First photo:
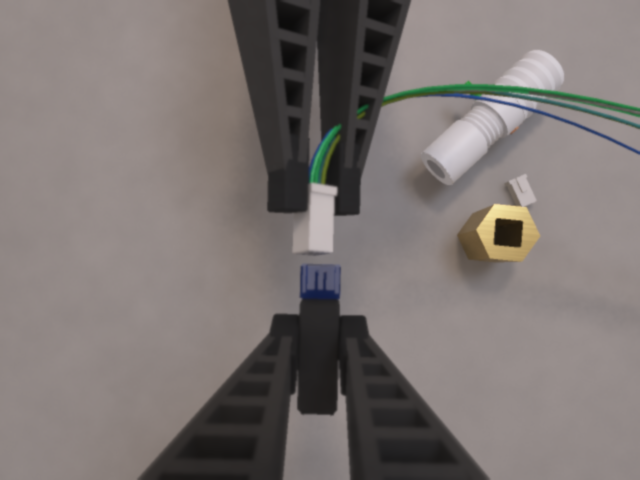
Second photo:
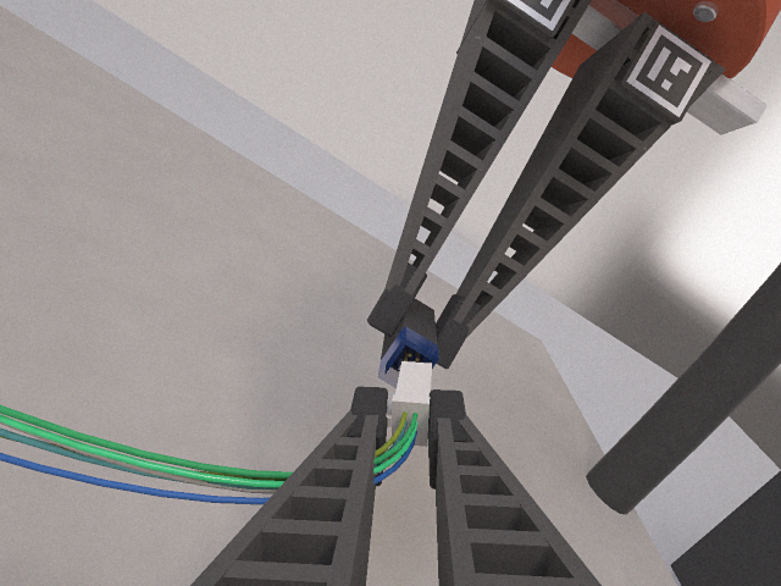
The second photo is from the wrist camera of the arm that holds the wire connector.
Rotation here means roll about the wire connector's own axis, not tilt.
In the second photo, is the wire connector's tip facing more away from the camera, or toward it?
Away
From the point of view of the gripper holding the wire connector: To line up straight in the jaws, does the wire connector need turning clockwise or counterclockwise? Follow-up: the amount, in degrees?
0°
